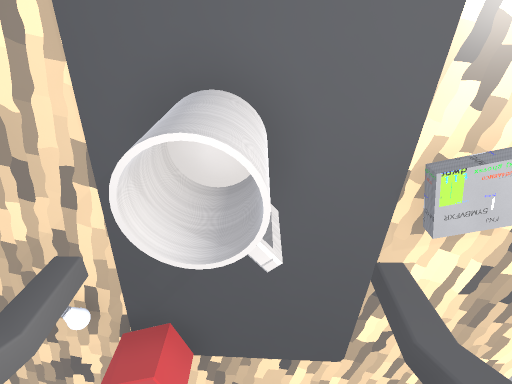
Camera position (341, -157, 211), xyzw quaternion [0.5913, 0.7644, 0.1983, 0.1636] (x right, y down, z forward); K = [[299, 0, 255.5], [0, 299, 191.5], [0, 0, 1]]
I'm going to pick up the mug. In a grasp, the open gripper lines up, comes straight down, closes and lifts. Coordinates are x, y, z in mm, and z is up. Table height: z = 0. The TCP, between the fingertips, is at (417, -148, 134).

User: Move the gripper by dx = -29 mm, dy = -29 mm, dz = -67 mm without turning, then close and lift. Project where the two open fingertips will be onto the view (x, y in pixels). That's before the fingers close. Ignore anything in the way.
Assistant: (92, 115) and (299, 118)

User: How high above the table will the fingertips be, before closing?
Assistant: 67 mm

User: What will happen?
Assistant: It slips out as the fingers close.

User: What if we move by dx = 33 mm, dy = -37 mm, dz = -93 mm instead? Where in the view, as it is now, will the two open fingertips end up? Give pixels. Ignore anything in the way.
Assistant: (100, 191) and (253, 194)

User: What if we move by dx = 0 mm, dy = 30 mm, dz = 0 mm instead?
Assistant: (170, 283) and (449, 288)

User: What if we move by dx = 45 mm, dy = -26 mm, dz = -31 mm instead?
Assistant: (65, 277) and (266, 281)

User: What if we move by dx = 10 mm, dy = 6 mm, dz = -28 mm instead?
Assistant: (132, 240) and (356, 244)

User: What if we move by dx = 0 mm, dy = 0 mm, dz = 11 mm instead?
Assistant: (68, 291) and (384, 297)

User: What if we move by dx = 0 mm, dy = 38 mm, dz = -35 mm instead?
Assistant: (206, 228) and (423, 232)

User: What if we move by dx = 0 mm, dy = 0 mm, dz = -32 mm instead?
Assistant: (122, 215) and (349, 219)
